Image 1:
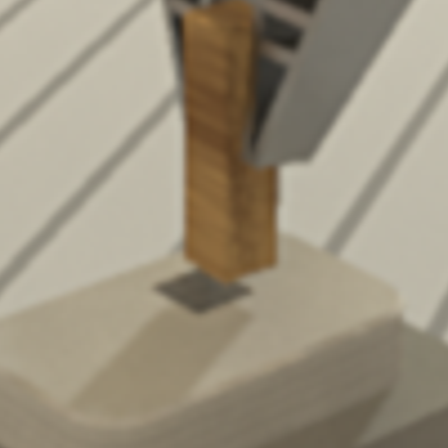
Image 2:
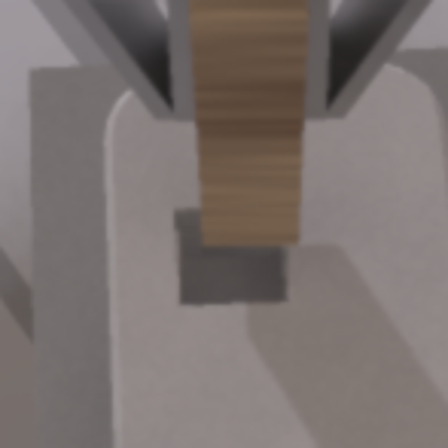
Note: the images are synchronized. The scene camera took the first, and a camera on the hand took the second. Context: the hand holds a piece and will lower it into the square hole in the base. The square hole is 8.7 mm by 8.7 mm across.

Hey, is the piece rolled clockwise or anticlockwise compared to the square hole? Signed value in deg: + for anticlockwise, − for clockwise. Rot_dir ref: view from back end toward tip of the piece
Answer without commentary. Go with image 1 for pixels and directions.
-2.8

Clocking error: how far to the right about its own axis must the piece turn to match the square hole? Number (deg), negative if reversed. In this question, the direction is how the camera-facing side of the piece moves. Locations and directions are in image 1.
2.8

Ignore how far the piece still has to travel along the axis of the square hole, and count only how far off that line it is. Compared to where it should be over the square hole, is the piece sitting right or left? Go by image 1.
right

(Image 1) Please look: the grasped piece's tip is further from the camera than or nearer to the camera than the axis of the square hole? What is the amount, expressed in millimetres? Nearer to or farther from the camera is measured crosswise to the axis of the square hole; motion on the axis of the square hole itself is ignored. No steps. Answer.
further, 0.5 mm

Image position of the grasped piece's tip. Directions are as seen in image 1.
(231, 264)

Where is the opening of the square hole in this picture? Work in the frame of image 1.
(203, 289)

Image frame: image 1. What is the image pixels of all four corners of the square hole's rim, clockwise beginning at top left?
(149, 287), (207, 265), (256, 291), (198, 314)

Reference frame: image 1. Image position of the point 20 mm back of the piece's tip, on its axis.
(232, 104)

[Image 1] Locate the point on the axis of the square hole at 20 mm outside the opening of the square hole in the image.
(203, 130)

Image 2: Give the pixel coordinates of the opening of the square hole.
(231, 254)

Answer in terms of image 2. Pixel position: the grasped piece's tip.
(250, 204)

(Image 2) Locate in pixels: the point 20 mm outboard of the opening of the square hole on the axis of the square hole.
(227, 120)

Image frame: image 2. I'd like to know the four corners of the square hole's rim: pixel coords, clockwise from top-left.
(175, 210), (282, 204), (288, 299), (180, 305)

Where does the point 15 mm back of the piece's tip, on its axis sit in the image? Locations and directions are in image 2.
(249, 101)

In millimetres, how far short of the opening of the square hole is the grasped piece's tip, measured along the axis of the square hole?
3.0 mm

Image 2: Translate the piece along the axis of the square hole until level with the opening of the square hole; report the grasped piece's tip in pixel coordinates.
(250, 223)

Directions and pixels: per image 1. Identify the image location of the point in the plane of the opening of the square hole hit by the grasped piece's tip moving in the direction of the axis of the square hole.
(231, 287)
